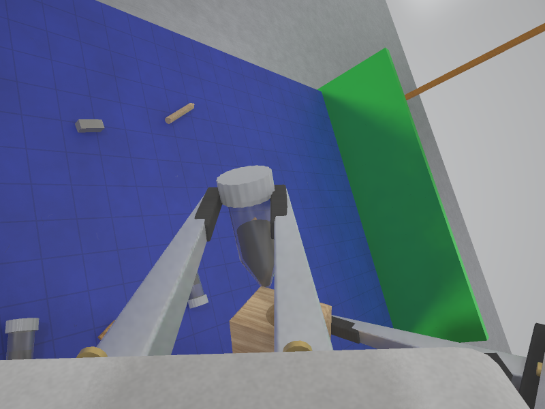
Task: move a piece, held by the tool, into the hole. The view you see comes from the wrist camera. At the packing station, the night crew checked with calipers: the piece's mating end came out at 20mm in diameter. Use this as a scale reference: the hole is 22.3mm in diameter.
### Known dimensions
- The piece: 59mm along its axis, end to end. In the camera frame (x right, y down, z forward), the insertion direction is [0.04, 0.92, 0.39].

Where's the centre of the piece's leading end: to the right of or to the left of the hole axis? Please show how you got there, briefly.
Leading end at (265, 285), hole at (287, 314)
Gap along the axis ≈ 16.0 mm
Pushed straight in, it lands at (267, 311)
Its miss has a component of 20.1 px left
Scale that way ≈ 1.93 px/mm
Offset = 20.1 / 1.93 = 10.4 mm
Final answer: Left

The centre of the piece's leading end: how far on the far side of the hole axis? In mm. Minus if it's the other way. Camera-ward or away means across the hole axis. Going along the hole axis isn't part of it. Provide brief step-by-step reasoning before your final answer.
Leading end at (265, 285), hole at (287, 314)
Gap along the axis ≈ 16.0 mm
Pushed straight in, it lands at (267, 311)
Its miss has a component of 4.0 px to the far side
Scale that way ≈ 1.27 px/mm
Offset = 4.0 / 1.27 = 3.1 mm
Final answer: +3.1

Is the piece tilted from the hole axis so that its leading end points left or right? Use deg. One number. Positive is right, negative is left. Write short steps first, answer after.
Leading end at (265, 285)
50 mm back along its center line: (247, 194)
If it were straight, that would be at (260, 193)
The difference has a component of 13.0 px left
At about 2.21 px/mm, that's 13.0 / 2.21 = 5.9 mm
Its back end leans asin(5.9 / 50) = 7° that way, so its leading end points right
Final answer: +7

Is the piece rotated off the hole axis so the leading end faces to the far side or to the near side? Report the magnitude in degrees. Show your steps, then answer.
Leading end at (265, 285)
50 mm back along its center line: (247, 194)
If it were straight, that would be at (260, 193)
The difference has a component of 0.0 px to the near side
At about 0.8 px/mm, that's 0.0 / 0.8 = 0.0 mm
Its back end leans asin(0.0 / 50) = 0° that way
Final answer: 0 deg
